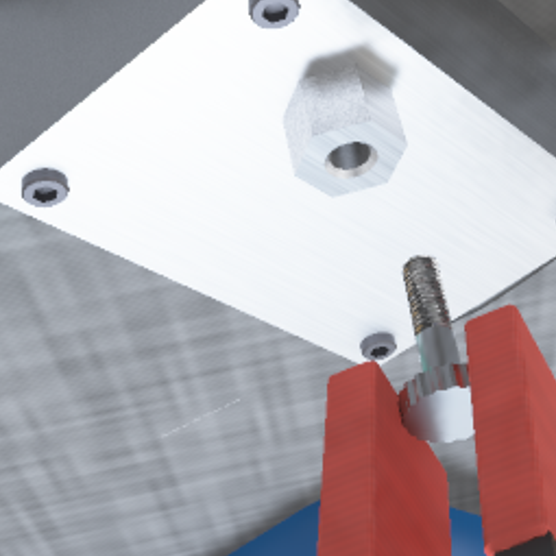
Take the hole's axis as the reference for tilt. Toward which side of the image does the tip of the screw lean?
Right
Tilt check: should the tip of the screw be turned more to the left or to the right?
left
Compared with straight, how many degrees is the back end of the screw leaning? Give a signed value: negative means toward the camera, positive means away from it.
-4°
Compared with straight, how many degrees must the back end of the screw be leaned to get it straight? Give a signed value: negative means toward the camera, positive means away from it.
+4°
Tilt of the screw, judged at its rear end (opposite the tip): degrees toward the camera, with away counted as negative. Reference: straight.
4°
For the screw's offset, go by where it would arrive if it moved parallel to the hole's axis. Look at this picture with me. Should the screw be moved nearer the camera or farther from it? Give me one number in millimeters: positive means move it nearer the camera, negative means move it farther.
-3 mm
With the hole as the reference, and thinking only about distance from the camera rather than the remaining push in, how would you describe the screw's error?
Closer to the camera than the target
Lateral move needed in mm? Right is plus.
-4 mm
